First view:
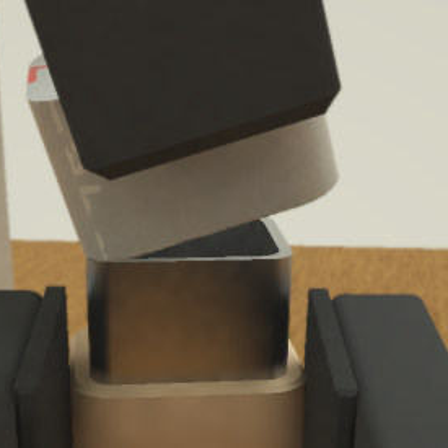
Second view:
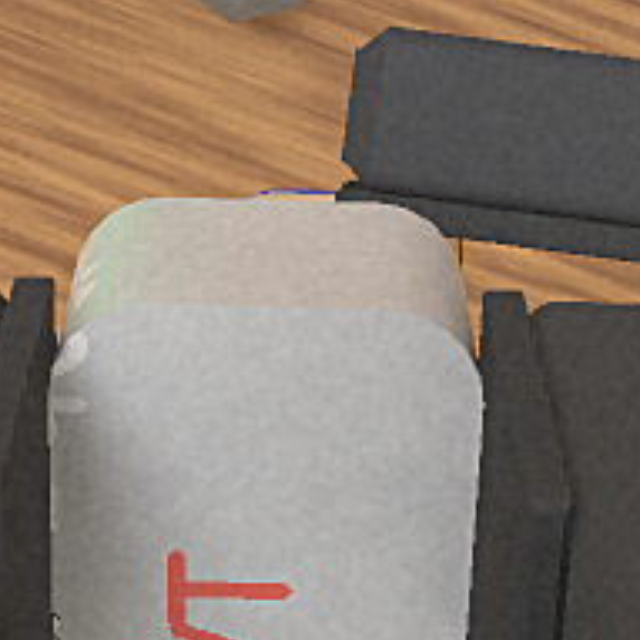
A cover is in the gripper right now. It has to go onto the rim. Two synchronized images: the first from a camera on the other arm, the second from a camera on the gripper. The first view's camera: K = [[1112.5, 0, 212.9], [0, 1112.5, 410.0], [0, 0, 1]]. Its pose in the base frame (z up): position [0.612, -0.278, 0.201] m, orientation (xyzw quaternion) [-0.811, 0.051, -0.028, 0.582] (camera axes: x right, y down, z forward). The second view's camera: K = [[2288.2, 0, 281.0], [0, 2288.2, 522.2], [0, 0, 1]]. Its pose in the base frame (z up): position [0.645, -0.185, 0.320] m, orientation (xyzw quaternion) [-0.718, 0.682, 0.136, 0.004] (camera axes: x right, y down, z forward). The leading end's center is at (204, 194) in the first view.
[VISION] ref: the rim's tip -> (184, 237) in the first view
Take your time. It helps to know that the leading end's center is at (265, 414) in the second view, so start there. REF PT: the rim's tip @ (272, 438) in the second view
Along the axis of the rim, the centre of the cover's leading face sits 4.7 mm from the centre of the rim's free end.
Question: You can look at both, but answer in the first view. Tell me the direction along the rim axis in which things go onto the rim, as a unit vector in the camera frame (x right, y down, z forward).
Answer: [-0.01, 0.91, 0.42]

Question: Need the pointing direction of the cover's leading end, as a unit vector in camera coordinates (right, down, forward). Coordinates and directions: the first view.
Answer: [0.27, 0.81, 0.52]

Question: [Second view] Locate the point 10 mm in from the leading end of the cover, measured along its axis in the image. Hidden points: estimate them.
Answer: (263, 486)

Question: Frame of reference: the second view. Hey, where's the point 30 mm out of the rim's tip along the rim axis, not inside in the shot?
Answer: (218, 519)

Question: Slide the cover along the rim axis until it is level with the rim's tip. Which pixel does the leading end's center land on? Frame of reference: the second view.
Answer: (272, 405)

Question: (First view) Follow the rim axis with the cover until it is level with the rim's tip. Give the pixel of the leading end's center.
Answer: (203, 236)

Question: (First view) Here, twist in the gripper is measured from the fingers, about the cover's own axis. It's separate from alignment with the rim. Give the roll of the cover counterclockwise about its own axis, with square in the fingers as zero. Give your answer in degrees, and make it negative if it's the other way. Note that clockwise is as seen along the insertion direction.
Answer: 0

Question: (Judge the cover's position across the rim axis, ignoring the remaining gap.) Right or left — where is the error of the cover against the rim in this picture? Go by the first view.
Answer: Right

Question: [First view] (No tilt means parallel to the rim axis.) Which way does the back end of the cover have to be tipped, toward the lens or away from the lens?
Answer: Away from the lens

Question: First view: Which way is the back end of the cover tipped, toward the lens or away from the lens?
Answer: Toward the lens

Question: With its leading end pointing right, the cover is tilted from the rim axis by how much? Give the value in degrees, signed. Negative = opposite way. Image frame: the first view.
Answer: 16

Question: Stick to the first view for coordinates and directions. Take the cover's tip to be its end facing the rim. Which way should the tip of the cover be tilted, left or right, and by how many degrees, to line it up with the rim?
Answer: Left, 16 degrees
